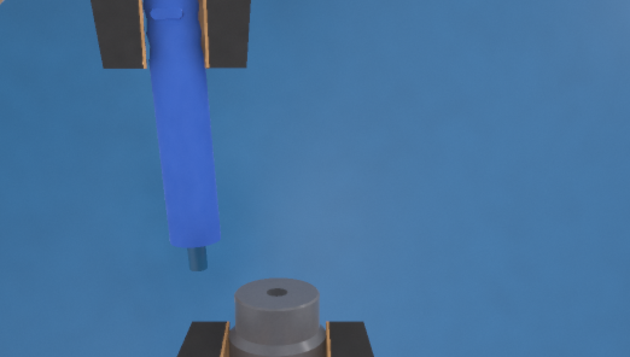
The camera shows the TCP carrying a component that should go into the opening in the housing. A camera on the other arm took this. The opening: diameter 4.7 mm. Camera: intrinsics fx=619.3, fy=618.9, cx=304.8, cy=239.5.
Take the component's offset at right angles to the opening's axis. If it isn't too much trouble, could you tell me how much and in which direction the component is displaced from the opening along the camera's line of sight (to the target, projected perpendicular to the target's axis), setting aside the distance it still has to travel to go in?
14.9 mm away from the camera
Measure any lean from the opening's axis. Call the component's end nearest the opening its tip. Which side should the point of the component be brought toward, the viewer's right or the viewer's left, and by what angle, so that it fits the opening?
The viewer's left, 3°
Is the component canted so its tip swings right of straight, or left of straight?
Right
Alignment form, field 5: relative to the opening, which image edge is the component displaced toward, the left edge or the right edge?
Left edge
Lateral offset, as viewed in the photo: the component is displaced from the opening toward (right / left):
Left
